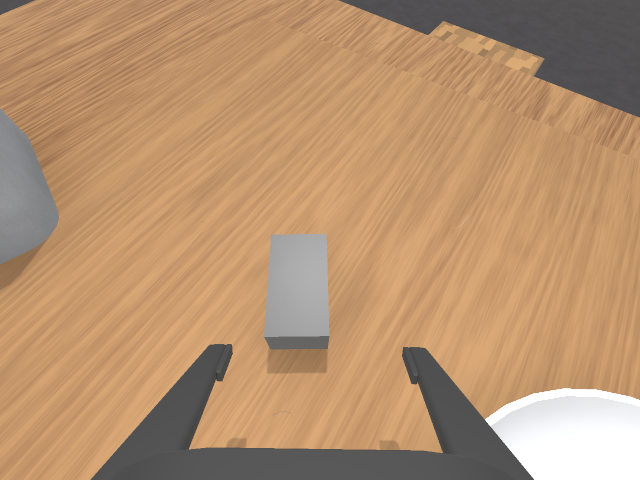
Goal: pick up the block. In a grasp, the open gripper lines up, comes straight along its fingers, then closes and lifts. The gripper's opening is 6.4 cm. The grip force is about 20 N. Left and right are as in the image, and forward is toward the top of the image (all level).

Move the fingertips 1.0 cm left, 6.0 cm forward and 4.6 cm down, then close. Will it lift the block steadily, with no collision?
Yes
